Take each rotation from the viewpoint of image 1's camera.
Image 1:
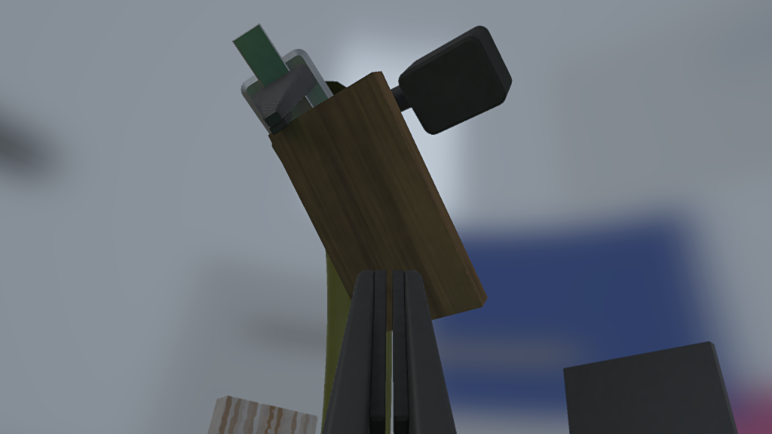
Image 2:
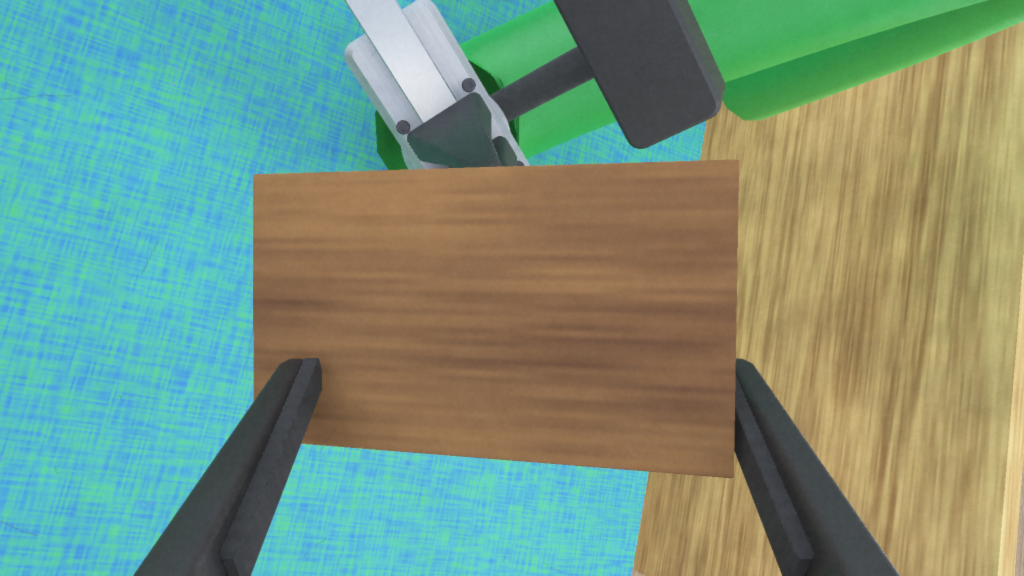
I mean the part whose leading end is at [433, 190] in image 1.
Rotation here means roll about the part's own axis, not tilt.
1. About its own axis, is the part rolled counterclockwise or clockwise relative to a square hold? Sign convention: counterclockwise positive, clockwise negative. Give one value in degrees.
-14

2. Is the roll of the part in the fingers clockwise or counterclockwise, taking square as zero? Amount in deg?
clockwise, 14°
